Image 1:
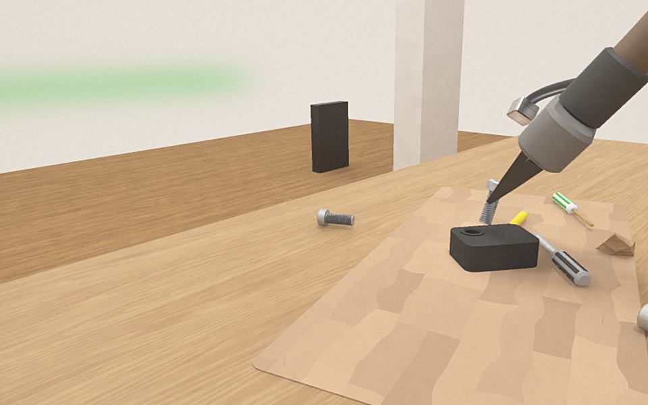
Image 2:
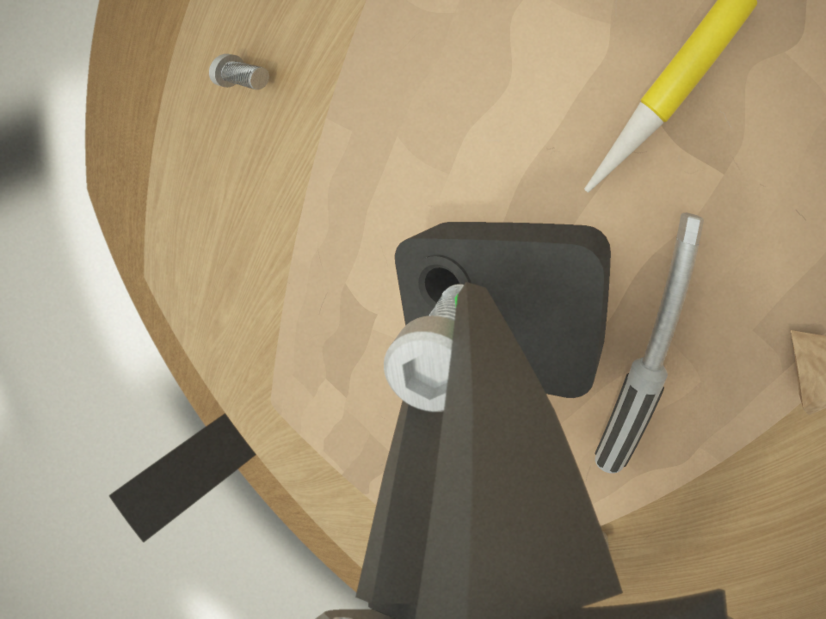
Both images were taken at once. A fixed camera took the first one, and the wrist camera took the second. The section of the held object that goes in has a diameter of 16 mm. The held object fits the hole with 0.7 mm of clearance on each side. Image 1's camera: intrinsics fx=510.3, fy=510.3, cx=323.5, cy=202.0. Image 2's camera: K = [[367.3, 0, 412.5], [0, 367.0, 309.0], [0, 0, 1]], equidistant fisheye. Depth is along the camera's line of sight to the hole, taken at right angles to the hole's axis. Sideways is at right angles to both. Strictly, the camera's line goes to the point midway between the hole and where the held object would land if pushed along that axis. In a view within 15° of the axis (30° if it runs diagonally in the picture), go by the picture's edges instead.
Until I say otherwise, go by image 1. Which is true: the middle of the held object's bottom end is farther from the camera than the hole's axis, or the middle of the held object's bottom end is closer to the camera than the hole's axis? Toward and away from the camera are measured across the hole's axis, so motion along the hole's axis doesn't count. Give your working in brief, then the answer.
Image 1: leading end at (484, 222), hole at (472, 230)
Image 2: leading end at (461, 303), hole at (440, 288)
Let g be the gap along the axis, d the offset away from image 1's camera, and s the offset to the right in image 1
s ≈ 13.5 mm
In image 1 it looks 10.8 mm out along the axis: 0.94 g + 0.34 d = 10.8
In image 2 it looks -3.2 mm out along the axis: 0.61 g - 0.69 d - 0.39 s = -3.2
Solving: g = 9.5 mm, d = 5.4 mm
So: farther
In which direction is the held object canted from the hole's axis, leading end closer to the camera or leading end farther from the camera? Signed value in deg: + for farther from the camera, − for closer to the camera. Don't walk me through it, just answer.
-9
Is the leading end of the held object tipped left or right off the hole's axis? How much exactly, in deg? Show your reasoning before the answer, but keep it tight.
Leading end at (484, 222)
50 mm back along its center line: (498, 183)
If it were straight, that would be at (487, 182)
The difference has a component of 11.1 px right
At about 0.89 px/mm, that's 11.1 / 0.89 = 12.5 mm
Its tail end leans asin(12.5 / 50) = 14° that way, so its leading end points left
So: left, 14°
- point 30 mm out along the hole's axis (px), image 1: (473, 206)
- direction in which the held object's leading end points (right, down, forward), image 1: [-0.26, 0.94, 0.21]
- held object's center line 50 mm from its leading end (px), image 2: (428, 374)
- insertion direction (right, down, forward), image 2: [0.54, -0.41, 0.73]
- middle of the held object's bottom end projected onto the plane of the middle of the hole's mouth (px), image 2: (471, 293)
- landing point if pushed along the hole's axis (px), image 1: (484, 230)
